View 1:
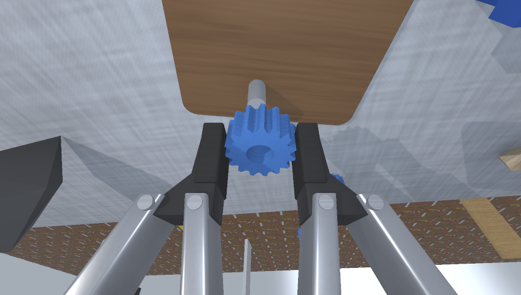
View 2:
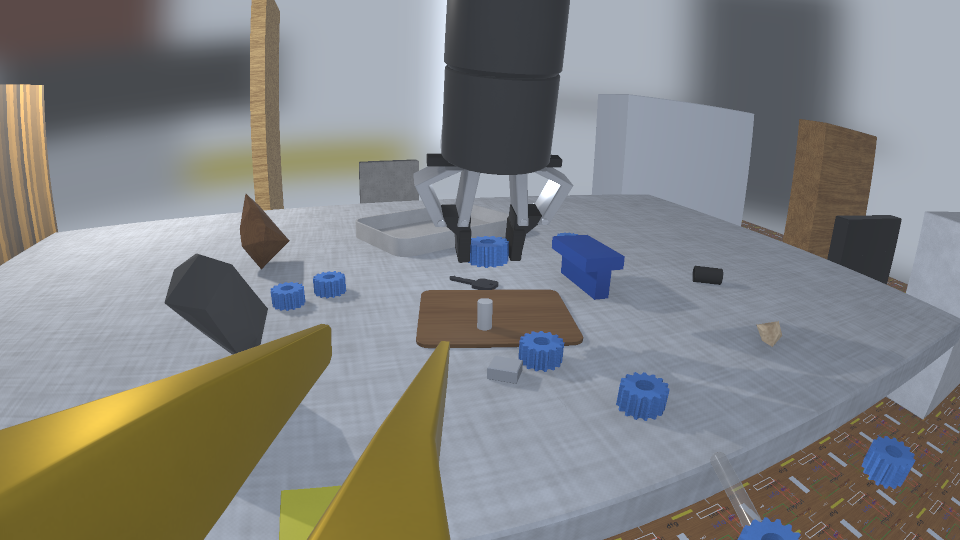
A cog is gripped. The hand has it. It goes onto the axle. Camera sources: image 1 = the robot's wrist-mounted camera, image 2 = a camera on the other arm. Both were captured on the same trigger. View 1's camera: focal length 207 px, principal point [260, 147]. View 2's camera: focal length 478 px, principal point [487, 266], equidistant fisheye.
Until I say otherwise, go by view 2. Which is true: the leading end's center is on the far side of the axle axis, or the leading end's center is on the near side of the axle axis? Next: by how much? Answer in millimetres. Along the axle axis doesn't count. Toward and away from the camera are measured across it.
7.1 mm to the far side

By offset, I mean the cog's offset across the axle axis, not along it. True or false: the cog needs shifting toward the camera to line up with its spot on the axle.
True
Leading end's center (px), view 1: [261, 130]
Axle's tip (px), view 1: [256, 106]
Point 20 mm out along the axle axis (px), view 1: [256, 129]
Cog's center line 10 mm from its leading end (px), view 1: [260, 146]
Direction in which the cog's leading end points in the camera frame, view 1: [0.03, -0.73, 0.69]
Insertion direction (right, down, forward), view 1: [0.00, -0.72, 0.69]
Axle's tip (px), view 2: [485, 301]
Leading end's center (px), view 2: [487, 261]
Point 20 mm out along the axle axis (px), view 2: [485, 275]
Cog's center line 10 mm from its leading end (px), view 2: [487, 247]
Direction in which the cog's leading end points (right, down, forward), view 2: [0.00, 0.94, 0.33]
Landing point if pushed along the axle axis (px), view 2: [486, 297]
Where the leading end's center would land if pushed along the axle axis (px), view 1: [261, 96]

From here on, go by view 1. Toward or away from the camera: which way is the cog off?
Toward the camera
